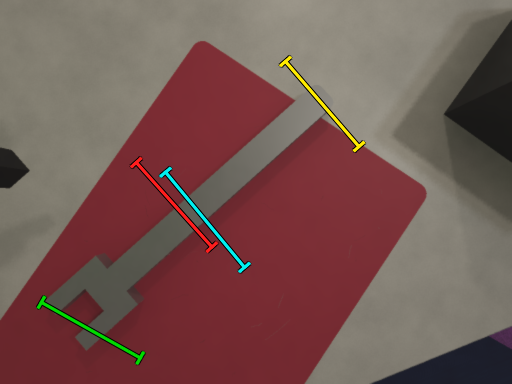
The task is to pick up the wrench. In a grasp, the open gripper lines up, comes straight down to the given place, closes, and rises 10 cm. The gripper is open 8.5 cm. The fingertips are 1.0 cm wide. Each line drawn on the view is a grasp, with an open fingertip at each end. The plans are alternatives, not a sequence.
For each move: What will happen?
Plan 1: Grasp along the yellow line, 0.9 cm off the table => It swings in the fingers, since they grip too far from its center of mass.
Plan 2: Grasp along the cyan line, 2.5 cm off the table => The fingers miss it, and close on air.
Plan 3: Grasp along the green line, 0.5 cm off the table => It swings in the fingers, since they grip too far from its center of mass.
